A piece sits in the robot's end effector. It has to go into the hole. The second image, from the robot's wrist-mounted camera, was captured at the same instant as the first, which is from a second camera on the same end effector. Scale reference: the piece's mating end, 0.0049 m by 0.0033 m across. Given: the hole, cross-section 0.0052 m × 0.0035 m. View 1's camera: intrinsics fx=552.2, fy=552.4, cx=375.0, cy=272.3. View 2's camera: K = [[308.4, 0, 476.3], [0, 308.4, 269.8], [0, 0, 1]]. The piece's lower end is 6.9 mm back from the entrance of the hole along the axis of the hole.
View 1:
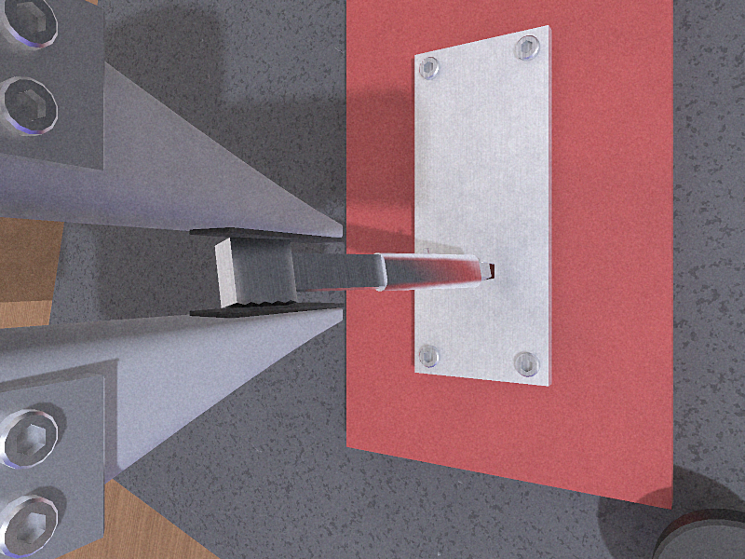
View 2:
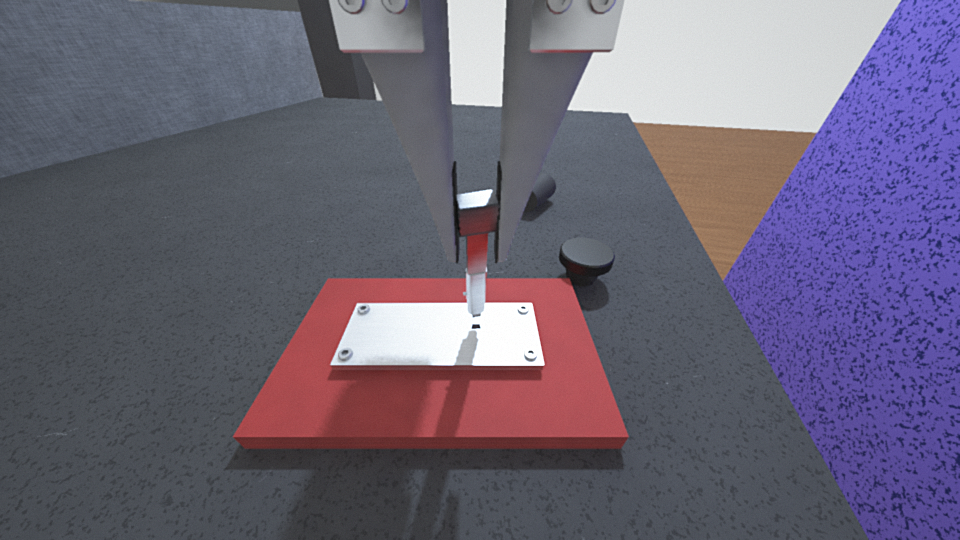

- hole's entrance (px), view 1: (488, 271)
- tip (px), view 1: (485, 271)
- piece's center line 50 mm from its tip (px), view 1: (345, 272)
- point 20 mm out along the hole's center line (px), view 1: (462, 271)
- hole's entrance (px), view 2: (476, 326)
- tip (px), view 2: (475, 314)
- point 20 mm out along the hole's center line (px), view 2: (475, 298)
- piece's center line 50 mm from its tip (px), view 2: (476, 255)
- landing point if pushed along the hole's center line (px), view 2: (475, 323)
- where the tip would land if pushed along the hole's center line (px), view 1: (493, 271)

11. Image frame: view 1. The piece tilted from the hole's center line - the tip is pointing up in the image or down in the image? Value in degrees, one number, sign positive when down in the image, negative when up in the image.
-1

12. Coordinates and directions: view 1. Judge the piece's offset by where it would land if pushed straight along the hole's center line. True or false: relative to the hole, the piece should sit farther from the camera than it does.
True

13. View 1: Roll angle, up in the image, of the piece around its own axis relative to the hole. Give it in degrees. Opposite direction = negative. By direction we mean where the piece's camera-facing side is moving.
12

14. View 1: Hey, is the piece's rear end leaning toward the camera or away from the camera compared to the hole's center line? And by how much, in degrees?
away, 17 deg

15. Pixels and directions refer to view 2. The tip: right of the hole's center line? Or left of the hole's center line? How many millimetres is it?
0 mm
